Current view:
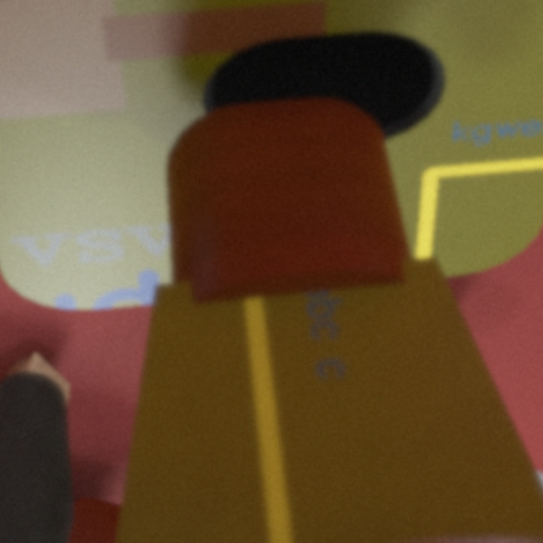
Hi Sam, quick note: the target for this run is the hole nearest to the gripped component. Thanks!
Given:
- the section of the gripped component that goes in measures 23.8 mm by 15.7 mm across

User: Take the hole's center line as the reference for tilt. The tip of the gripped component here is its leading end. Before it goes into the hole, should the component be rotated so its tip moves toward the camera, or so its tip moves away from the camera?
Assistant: It should be rotated so its tip moves toward the camera.
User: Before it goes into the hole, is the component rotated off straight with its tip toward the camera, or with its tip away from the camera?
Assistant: It's rotated with its tip away from the camera.
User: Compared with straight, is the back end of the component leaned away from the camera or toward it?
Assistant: Toward the camera
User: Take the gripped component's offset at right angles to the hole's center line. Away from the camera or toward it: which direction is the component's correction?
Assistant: Toward the camera.
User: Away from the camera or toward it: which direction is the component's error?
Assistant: Away from the camera.
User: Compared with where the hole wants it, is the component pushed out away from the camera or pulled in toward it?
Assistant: Pushed out
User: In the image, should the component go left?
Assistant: No
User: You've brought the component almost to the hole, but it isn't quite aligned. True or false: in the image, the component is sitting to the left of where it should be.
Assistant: True
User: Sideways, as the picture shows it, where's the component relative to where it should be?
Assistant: Too far left
